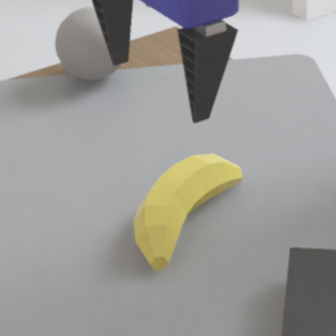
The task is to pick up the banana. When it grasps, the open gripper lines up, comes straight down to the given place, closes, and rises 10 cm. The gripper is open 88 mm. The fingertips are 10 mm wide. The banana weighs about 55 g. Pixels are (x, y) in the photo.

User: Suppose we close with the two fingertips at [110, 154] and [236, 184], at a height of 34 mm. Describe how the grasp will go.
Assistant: The fingers miss it, and close on air.
